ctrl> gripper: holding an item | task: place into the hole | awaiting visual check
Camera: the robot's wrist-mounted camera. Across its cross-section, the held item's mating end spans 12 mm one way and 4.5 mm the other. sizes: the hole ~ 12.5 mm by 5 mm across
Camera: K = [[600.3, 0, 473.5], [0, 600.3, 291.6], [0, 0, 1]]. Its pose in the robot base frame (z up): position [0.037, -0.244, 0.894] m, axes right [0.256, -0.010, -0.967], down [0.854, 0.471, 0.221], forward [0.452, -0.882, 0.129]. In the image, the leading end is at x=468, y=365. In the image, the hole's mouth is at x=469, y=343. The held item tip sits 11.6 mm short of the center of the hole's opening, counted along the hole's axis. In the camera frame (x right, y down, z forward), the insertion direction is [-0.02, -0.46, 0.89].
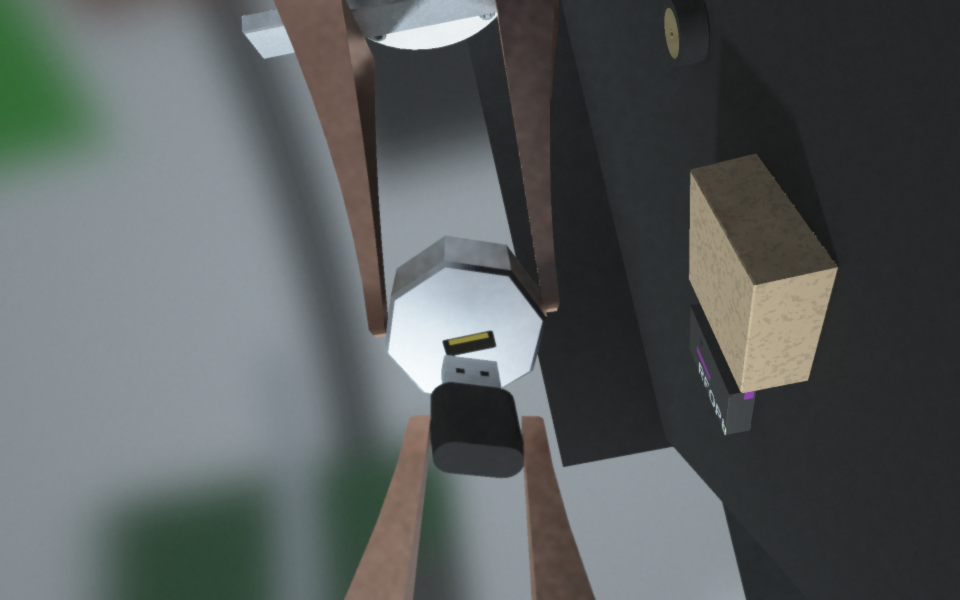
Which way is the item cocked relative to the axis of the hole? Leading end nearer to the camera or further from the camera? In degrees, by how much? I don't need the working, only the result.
further, 1°

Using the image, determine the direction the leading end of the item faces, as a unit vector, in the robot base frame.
[0.00, -1.00, 0.08]

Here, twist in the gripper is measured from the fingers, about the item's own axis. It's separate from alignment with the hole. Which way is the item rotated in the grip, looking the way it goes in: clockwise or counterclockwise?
clockwise

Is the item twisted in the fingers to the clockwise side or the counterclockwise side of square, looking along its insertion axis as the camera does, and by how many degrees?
the clockwise side, 12 degrees

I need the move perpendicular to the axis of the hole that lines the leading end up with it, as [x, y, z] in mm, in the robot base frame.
[1.6, 0.0, 0.1]

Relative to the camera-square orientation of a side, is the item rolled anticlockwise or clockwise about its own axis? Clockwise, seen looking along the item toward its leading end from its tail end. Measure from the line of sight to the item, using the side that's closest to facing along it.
clockwise

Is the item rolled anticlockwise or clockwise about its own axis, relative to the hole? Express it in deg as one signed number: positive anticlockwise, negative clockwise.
-24

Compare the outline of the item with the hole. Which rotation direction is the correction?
Counterclockwise

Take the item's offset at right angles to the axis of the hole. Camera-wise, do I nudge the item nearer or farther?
farther

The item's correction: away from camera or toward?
Away from the camera.

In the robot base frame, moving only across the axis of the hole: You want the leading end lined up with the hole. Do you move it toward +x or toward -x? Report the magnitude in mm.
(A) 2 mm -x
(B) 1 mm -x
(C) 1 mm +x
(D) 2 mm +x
D
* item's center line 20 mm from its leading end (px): x=475, y=424
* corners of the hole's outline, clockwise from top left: x=441, y=340, x=492, y=329, x=496, y=347, x=446, y=357
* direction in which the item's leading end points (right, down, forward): [-0.07, -0.45, 0.89]
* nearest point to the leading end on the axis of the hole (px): x=470, y=371
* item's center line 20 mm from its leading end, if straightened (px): x=470, y=425
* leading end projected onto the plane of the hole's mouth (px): x=468, y=338
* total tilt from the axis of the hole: 3°
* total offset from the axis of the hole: 2 mm
